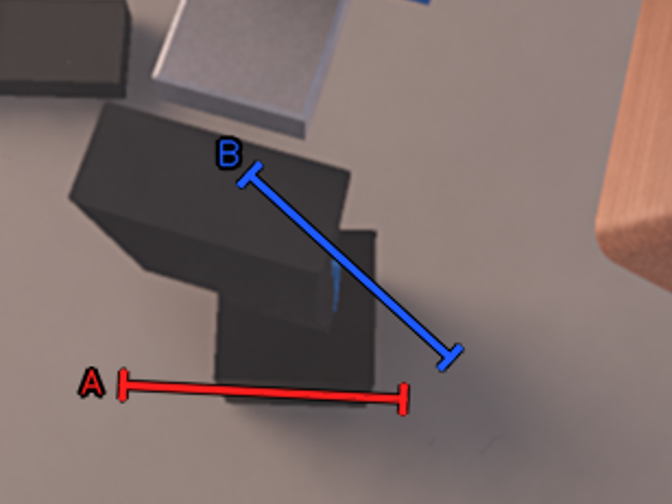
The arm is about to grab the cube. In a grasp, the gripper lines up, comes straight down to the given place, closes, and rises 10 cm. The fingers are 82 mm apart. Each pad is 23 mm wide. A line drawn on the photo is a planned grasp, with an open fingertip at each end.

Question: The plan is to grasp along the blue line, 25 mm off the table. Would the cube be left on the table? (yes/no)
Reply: yes
